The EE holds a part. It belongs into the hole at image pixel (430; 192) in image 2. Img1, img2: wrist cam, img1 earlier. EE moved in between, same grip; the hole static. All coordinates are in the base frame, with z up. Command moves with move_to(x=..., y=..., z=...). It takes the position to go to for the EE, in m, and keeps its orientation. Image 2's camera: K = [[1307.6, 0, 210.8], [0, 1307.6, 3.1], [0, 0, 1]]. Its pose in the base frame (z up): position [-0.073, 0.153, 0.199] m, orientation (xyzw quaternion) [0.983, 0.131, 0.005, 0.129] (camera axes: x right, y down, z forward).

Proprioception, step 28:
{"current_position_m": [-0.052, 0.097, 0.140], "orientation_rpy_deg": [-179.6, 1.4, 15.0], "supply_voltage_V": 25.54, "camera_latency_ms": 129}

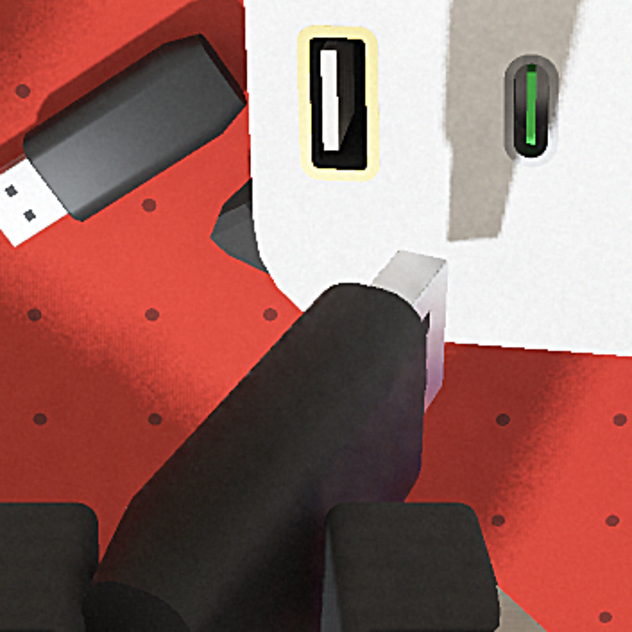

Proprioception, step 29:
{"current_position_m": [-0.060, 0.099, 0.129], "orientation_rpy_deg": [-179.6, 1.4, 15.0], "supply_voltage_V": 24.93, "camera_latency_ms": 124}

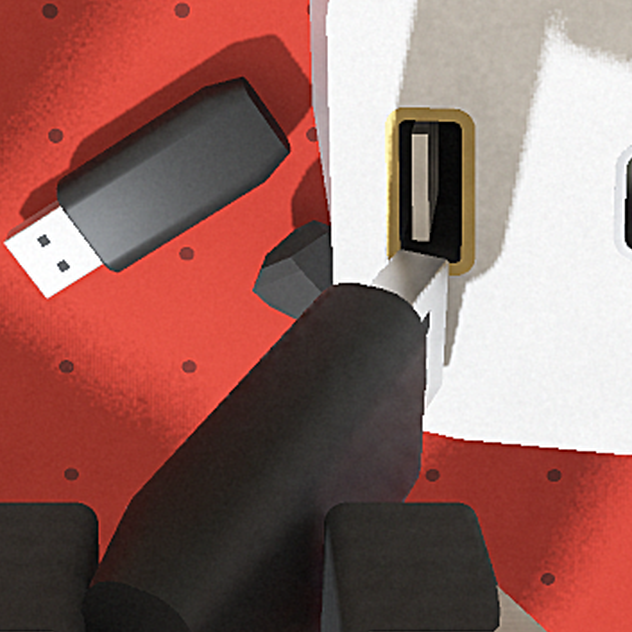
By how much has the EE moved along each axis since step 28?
[-0.008, 0.002, -0.011]
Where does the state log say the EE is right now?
[-0.060, 0.099, 0.129]
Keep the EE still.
move_to(x=-0.060, y=0.099, z=0.129)
